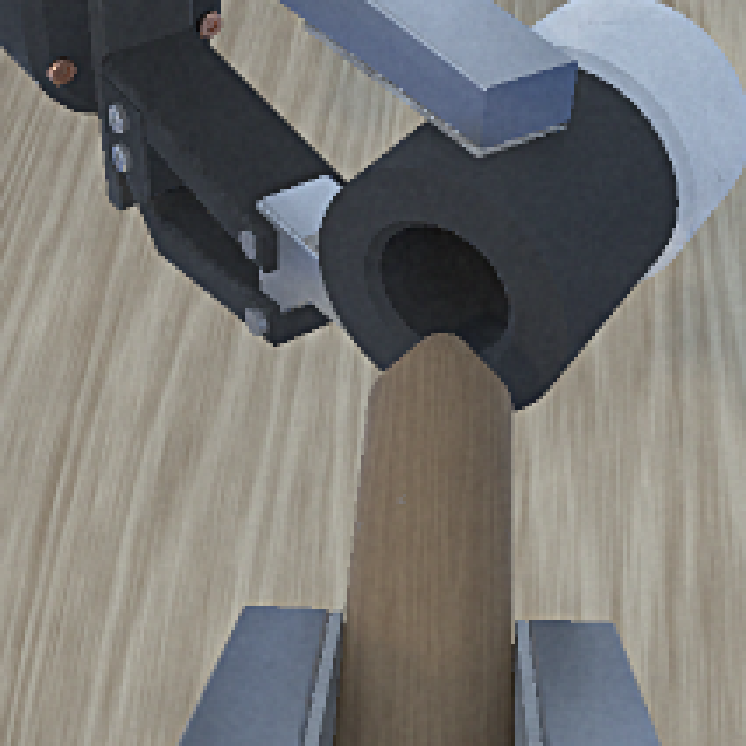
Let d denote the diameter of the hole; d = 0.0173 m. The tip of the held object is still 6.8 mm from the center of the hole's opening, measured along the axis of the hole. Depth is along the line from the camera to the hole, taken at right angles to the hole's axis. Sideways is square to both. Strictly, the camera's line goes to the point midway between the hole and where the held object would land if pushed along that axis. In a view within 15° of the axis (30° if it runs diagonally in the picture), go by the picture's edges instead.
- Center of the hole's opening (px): [436, 297]
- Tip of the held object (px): [442, 353]
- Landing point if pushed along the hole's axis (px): [473, 321]
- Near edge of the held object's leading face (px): [456, 336]
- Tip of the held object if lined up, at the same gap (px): [405, 328]

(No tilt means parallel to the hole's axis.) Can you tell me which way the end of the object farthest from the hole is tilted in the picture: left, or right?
Right
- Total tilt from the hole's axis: 29.0°
